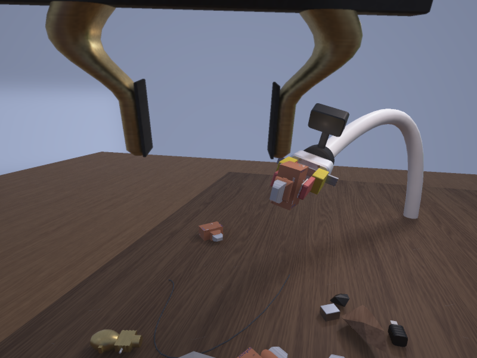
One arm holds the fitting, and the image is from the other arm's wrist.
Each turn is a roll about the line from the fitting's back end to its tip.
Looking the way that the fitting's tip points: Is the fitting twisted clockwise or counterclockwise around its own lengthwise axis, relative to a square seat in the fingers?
clockwise
